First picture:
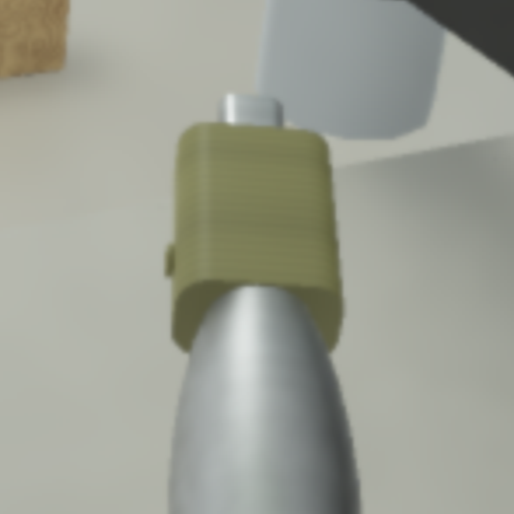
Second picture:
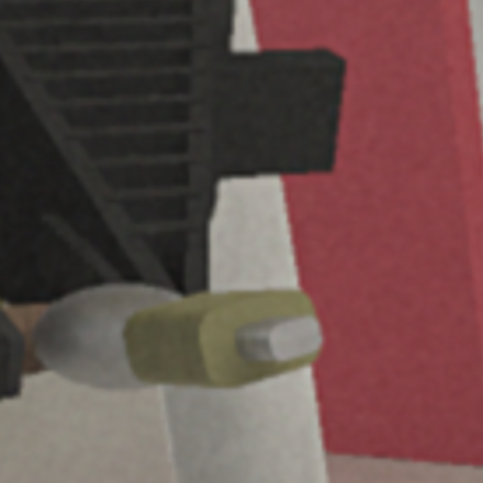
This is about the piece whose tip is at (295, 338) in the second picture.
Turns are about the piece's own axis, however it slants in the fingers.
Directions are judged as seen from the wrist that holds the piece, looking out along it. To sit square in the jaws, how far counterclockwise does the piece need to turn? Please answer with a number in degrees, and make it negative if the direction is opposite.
9
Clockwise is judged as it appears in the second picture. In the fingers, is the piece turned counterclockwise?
Yes
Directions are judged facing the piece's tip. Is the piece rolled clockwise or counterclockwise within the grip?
Counterclockwise
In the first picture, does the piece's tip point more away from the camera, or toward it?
Away
